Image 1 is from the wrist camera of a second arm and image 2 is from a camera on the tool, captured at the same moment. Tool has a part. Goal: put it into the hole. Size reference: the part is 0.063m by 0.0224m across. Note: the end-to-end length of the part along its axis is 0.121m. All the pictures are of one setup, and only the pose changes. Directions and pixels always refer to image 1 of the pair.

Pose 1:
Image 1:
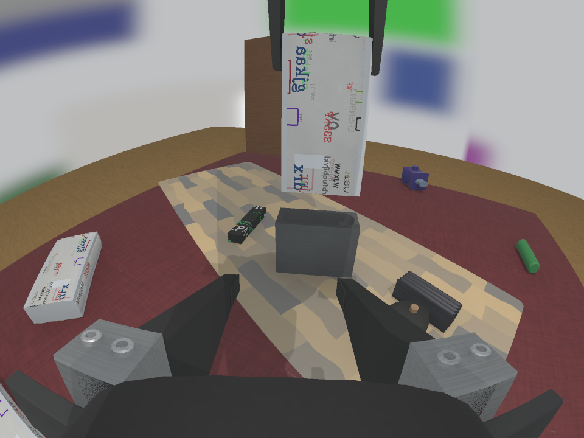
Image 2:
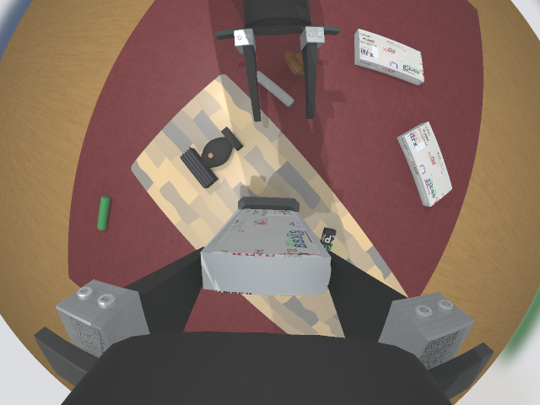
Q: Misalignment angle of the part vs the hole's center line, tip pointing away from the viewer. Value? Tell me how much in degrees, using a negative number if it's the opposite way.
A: 0.0

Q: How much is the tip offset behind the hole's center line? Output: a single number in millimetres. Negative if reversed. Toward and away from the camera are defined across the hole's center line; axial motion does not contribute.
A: 0

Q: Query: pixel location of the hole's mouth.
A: [318, 217]

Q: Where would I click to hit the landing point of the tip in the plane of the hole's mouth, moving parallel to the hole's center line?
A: [318, 217]

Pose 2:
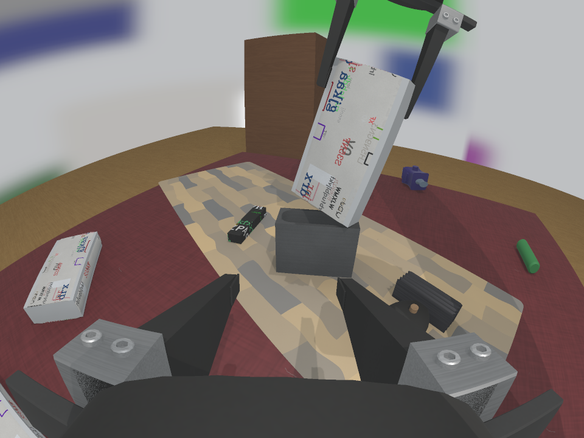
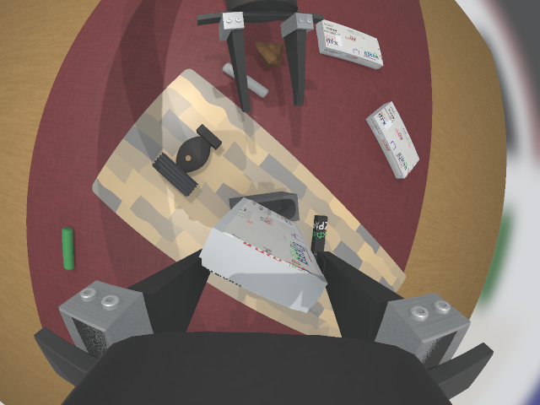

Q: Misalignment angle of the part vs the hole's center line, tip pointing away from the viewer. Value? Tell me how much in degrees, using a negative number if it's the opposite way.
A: 0.0

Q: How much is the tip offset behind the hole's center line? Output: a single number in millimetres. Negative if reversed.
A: 7

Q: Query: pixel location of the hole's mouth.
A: [318, 217]

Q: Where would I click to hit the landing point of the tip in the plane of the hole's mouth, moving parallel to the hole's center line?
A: [323, 214]

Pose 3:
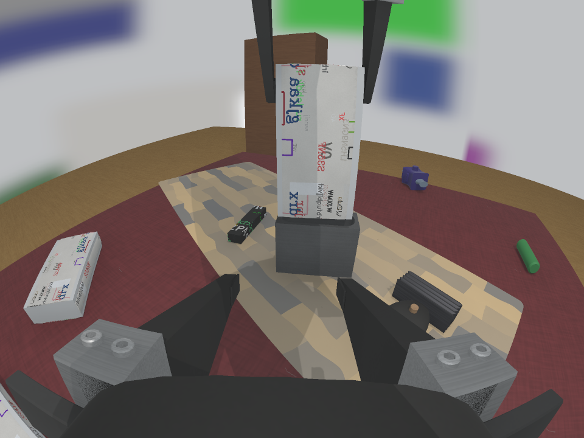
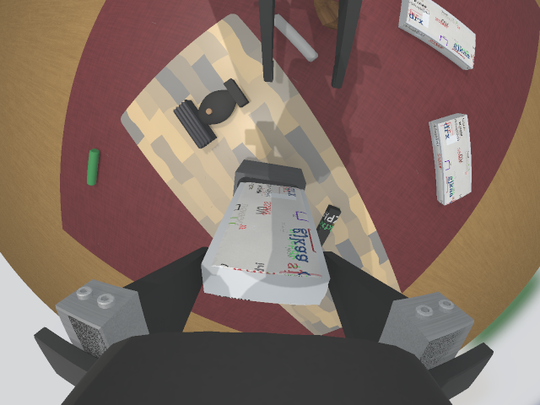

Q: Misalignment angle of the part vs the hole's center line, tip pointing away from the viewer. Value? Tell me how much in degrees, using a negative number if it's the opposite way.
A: 0.9

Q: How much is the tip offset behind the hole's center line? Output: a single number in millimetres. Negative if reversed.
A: 2

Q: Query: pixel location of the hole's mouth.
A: [318, 217]

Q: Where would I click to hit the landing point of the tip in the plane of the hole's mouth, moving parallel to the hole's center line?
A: [314, 216]

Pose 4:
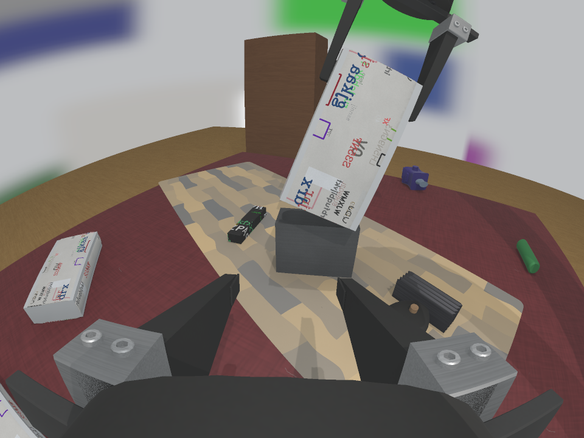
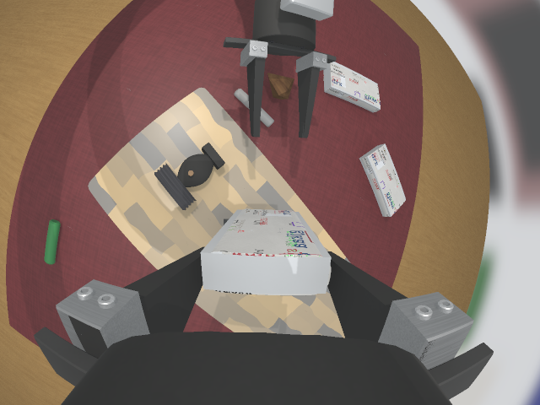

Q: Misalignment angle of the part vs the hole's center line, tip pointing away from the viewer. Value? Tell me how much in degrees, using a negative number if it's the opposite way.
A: -9.2

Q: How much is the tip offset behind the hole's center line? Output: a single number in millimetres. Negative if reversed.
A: -17

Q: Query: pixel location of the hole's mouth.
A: [318, 217]

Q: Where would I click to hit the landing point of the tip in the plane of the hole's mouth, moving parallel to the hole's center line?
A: [316, 227]

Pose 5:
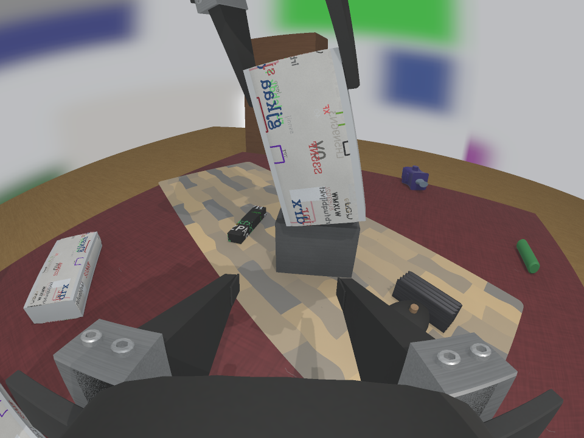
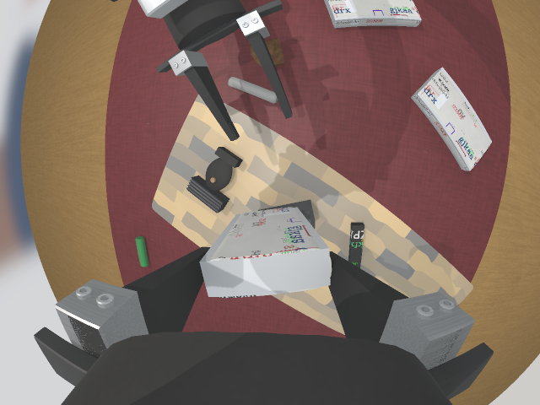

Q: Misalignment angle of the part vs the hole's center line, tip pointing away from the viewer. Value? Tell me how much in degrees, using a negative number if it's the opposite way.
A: 3.6

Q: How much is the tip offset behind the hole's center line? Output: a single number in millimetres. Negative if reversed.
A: -16

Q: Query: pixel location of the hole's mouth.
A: [318, 217]

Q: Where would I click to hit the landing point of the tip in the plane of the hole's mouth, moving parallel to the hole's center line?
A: [325, 227]

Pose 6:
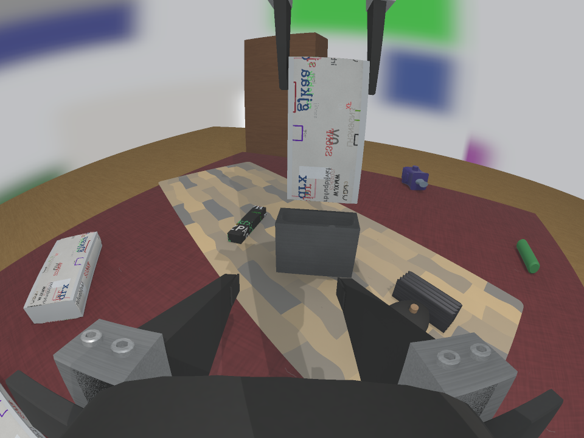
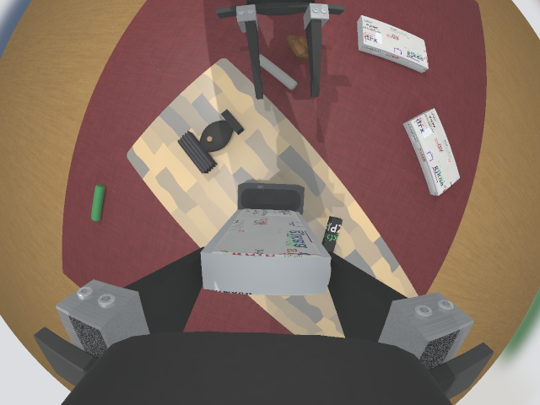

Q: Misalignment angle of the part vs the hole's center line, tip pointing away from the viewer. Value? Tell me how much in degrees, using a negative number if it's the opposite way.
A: 0.0

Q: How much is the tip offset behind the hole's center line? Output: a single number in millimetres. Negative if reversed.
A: 20

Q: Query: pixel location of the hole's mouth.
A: [318, 217]

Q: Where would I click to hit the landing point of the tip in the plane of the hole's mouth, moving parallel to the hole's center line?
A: [320, 207]
